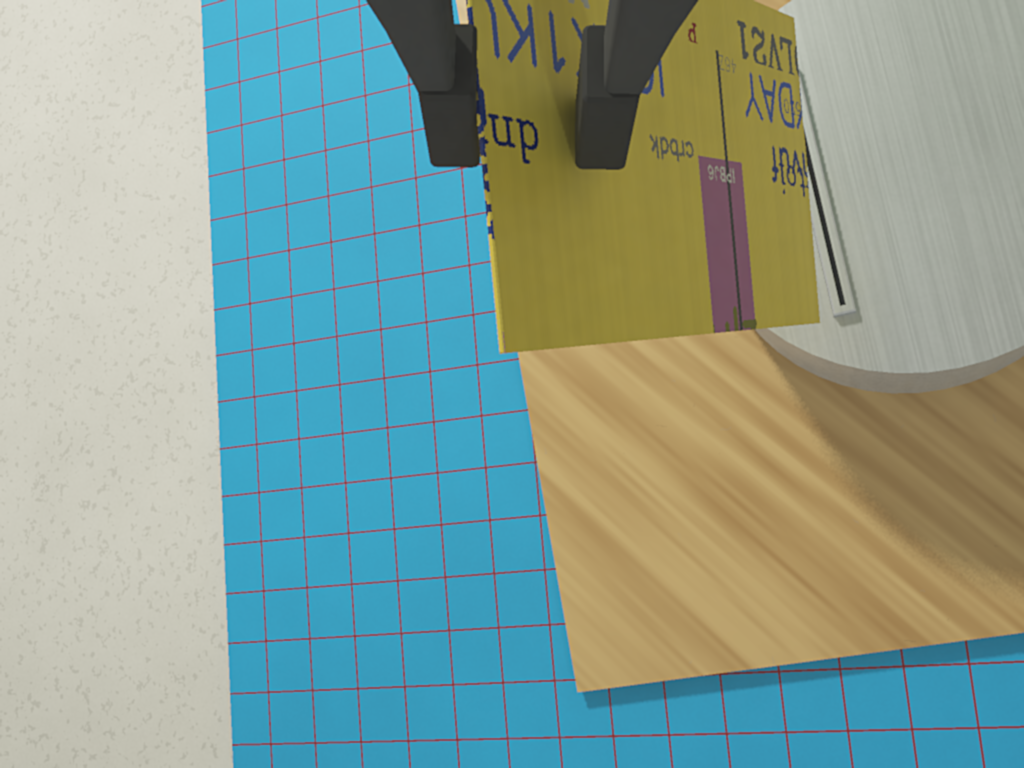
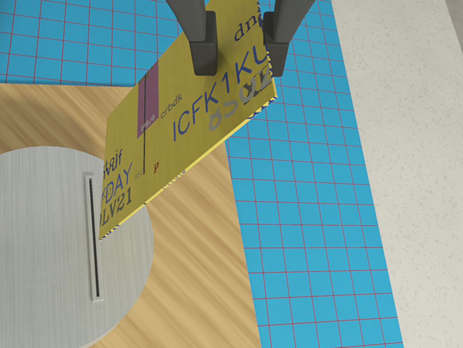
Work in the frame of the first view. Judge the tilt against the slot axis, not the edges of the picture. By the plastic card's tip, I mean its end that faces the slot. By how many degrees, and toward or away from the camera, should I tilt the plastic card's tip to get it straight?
8 degrees, toward the camera.

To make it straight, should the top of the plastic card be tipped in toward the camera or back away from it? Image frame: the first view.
It should be tipped 8 degrees back away from the camera.

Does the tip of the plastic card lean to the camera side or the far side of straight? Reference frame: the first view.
It leans to the far side, by 8°.

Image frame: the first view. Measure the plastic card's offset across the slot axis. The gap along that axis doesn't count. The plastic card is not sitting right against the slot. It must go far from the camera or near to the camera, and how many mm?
Far from the camera, by 10.7 mm.

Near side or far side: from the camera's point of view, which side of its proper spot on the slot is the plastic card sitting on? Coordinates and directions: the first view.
Near side

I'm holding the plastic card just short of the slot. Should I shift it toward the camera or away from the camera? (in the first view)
I should shift it away from the camera.

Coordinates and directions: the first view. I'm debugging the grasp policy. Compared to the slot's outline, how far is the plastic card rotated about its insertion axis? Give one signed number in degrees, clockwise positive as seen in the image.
10°

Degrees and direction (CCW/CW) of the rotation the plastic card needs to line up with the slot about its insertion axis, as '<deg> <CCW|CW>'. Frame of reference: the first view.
10 CCW

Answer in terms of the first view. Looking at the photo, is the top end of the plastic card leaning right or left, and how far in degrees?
Left, 23°

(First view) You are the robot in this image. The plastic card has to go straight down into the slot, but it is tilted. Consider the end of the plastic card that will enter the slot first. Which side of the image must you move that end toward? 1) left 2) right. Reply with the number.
1

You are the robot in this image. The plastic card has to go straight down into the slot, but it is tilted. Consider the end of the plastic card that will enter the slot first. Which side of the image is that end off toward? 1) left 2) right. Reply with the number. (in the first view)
2
